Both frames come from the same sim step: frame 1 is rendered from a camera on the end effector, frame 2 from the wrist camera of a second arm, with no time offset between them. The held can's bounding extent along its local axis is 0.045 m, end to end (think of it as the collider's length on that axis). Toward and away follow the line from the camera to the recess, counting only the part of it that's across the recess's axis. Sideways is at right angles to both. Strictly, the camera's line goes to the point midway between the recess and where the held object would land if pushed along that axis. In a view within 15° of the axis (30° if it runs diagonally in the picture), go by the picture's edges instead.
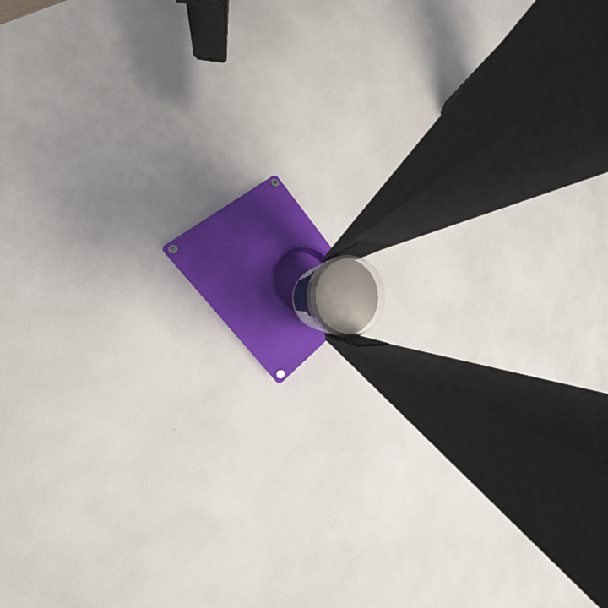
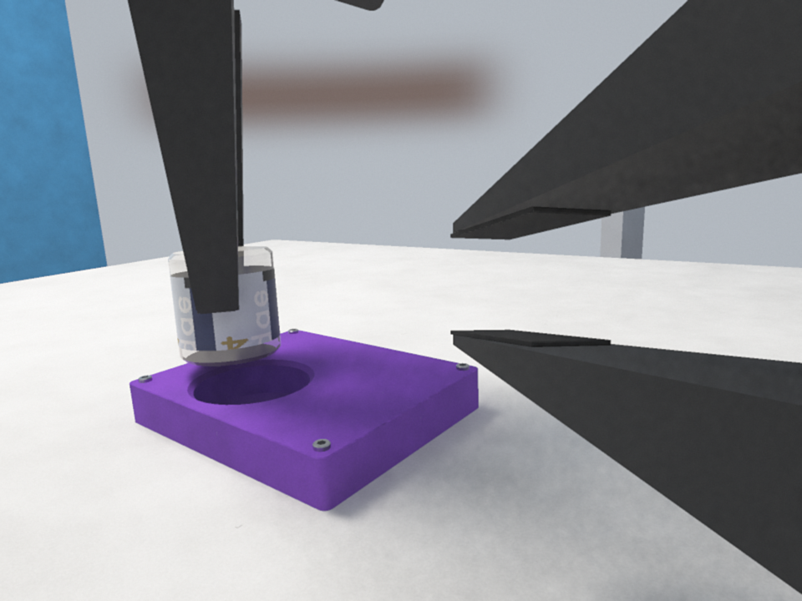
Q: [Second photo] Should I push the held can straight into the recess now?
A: No. Swing the held can's back end 4° towards the camera, pivoting on its leading end. Move the held can 7.1 mm right and 15.8 mm towards the camera. Then guide it straight in.
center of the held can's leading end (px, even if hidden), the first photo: (321, 298)
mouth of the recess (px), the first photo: (306, 278)
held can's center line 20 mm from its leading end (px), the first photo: (332, 297)
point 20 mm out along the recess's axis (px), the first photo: (315, 272)
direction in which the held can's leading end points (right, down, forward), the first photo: [-0.26, 0.00, 0.97]
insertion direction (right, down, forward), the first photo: [-0.26, 0.07, 0.96]
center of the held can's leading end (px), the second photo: (231, 353)
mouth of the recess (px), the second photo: (252, 379)
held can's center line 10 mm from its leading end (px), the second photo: (229, 331)
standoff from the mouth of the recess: 7.3 mm
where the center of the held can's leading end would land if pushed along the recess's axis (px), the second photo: (233, 369)
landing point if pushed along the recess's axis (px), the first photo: (317, 299)
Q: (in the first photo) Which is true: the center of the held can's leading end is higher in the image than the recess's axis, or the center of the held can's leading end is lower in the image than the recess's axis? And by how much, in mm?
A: 17.3 mm lower
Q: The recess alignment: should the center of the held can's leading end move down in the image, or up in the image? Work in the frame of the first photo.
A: up
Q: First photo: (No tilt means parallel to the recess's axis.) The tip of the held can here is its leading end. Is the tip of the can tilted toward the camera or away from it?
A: away
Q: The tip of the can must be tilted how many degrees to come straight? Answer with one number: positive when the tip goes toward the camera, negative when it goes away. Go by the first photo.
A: +2°
